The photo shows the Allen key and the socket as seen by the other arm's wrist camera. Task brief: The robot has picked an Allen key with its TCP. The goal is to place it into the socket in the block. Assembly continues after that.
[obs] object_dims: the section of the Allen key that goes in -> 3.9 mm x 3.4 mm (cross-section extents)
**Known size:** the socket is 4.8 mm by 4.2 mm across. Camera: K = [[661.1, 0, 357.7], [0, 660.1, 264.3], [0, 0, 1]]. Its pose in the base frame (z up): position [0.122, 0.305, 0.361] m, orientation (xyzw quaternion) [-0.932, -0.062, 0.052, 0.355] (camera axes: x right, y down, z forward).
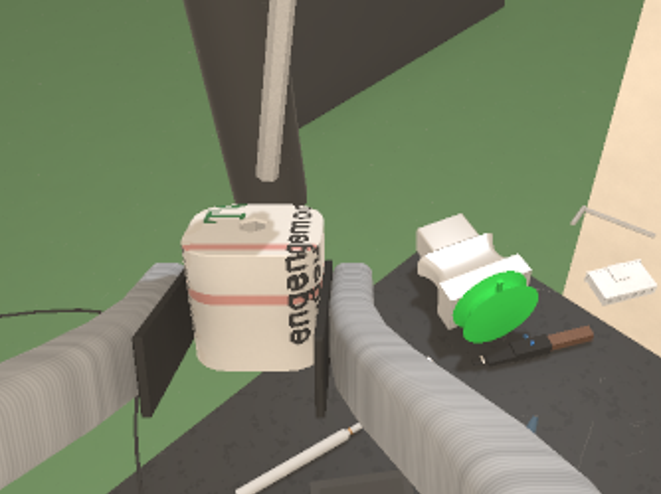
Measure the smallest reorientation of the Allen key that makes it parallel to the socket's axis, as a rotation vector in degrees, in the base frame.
[-4, -9, 3]

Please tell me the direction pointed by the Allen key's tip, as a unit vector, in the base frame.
[-0.17, -0.25, -0.95]

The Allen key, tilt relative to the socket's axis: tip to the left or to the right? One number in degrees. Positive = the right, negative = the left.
-8

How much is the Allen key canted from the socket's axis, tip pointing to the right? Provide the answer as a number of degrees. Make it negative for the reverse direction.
-8

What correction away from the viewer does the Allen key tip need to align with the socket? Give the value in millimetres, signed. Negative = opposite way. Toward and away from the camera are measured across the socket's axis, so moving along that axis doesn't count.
-5.6

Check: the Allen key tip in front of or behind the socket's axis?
Behind

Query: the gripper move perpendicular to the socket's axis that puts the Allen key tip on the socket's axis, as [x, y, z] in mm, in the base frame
[-1.2, -5.9, 2.1]

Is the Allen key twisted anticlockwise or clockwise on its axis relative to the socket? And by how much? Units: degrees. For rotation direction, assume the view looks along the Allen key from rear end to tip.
Unclear from this view: somewhere between 27° clockwise and 15° anticlockwise. A closer look or another angle would help.

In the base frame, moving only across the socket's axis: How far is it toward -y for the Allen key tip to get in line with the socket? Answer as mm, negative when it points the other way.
5.9

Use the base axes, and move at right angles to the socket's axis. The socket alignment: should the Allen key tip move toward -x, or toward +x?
-x

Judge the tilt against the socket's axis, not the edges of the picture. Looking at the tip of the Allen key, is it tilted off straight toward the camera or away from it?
Away

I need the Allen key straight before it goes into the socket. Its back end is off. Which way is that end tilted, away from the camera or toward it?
Toward the camera.

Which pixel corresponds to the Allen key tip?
(267, 177)

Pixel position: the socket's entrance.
(252, 224)

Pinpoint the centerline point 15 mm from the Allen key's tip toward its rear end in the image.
(274, 95)

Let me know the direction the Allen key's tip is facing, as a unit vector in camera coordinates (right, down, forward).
[-0.16, 0.81, 0.57]

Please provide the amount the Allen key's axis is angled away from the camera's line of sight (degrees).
62°

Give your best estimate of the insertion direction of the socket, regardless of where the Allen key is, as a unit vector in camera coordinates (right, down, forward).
[0.00, 0.87, 0.49]

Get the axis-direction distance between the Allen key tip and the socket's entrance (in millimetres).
6.3 mm

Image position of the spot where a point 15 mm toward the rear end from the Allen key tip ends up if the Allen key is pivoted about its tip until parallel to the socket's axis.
(260, 91)

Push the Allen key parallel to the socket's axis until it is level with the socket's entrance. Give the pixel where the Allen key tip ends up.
(269, 210)
